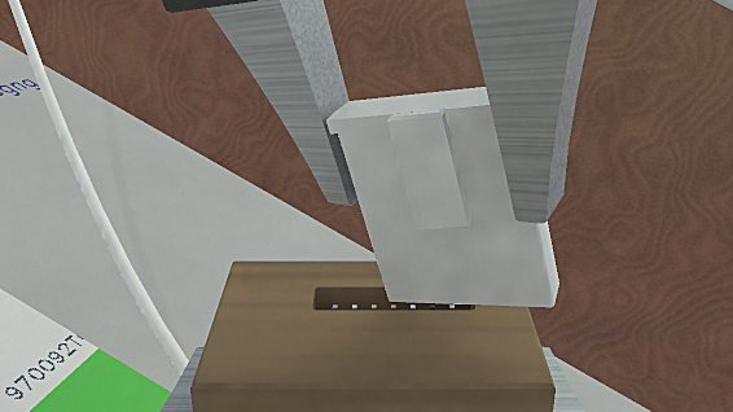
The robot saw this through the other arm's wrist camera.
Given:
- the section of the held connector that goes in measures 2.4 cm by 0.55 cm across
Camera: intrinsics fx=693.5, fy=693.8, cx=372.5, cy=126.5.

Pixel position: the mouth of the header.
(393, 298)
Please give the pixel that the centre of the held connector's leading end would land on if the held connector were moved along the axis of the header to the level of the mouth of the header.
(469, 323)
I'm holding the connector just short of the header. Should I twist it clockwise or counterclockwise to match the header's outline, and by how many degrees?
Counterclockwise, 22 degrees.
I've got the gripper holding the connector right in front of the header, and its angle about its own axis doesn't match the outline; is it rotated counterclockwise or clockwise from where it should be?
It's rotated 22° clockwise from where it should be.
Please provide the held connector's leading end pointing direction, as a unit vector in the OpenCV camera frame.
[0.25, 0.90, 0.36]
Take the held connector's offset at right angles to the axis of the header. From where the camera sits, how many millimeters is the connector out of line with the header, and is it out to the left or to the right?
11.4 mm, to the right
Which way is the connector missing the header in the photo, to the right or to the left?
It's missing it to the right.
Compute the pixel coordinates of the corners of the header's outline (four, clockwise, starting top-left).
(315, 286), (470, 286), (476, 310), (312, 310)
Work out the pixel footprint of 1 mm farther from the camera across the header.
4.0
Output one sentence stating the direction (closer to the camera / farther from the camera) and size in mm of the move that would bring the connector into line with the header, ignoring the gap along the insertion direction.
Move it 5.0 mm farther from the camera.
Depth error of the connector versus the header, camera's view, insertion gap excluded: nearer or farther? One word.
nearer
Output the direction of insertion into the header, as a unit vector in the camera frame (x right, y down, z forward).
[0.00, 0.93, 0.38]
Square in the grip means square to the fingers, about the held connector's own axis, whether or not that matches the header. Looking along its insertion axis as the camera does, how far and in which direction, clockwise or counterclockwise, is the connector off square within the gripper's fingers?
It's 11° counterclockwise off square in the fingers.
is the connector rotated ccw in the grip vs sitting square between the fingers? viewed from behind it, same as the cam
yes
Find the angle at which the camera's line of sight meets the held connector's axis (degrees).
54°
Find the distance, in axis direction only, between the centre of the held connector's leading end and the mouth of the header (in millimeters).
5.3 mm
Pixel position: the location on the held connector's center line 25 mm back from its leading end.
(432, 135)
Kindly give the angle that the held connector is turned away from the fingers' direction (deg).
0°
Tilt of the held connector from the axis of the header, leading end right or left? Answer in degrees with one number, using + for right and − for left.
15
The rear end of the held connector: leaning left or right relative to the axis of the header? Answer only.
Left
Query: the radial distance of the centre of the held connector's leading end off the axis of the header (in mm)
12.4 mm
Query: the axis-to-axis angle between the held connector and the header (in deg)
15°
